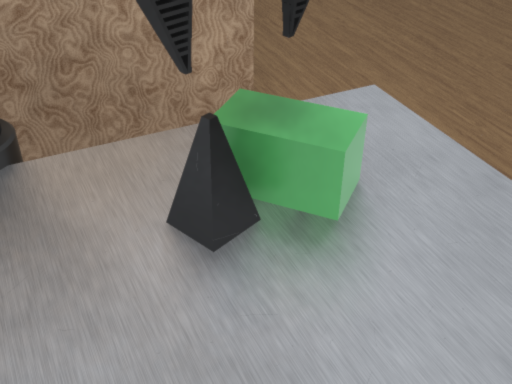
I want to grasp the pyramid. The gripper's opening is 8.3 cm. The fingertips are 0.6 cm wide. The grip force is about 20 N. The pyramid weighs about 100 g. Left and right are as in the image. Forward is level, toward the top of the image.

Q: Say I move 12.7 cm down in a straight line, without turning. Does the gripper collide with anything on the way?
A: Yes
